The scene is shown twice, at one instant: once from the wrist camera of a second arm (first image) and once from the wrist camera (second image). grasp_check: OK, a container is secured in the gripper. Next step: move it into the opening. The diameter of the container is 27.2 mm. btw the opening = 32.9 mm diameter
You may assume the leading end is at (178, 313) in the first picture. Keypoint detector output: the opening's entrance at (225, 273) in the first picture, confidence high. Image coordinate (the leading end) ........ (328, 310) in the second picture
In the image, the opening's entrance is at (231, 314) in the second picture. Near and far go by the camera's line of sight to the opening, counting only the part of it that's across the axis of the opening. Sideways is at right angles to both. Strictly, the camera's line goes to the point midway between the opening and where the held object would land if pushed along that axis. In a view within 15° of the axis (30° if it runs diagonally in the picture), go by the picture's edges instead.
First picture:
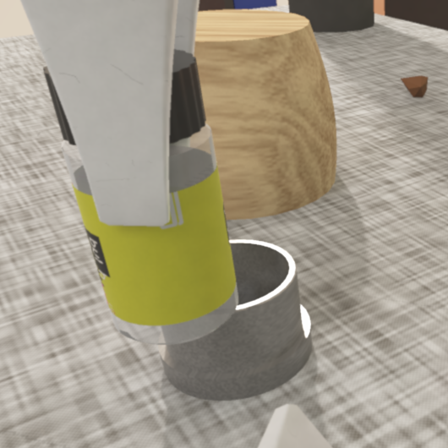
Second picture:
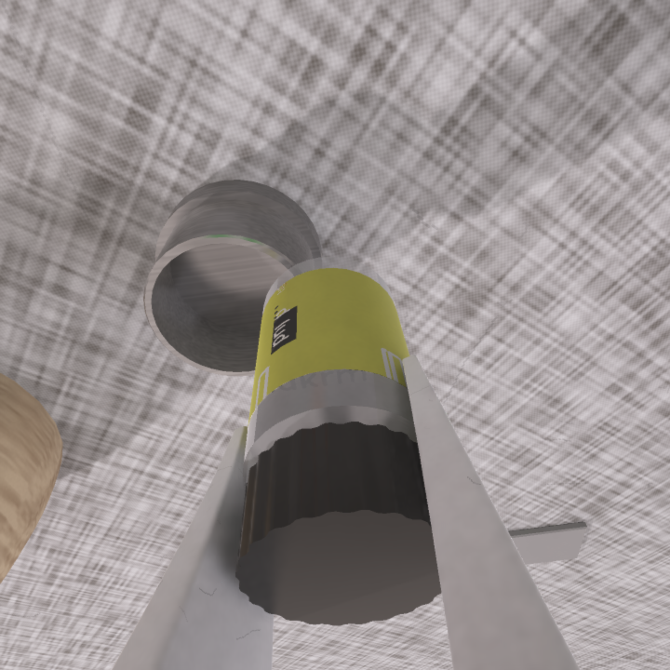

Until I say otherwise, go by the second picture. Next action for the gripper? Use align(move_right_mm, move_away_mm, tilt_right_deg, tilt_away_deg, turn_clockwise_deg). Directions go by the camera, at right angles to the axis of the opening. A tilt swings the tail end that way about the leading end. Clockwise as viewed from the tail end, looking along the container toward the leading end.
align(-20.5, 3.8, 0, 1, 0)
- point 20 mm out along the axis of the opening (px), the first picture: (212, 202)
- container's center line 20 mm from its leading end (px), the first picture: (161, 237)
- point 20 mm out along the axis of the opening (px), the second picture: (217, 376)
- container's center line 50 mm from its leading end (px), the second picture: (345, 527)
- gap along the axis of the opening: 1 mm
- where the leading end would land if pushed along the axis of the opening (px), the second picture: (328, 307)
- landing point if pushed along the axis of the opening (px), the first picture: (180, 318)
